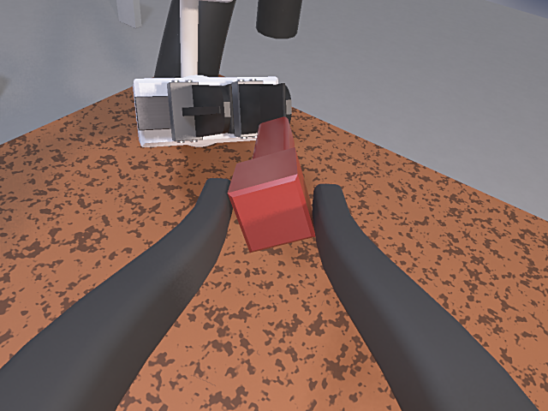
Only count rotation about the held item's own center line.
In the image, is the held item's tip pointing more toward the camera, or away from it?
Away
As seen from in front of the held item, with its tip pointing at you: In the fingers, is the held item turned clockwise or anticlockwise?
Clockwise
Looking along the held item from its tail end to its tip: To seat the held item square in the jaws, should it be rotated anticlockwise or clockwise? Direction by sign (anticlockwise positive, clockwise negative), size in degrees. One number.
-19
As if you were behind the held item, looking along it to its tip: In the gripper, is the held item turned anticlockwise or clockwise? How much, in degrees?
Anticlockwise, 19 degrees
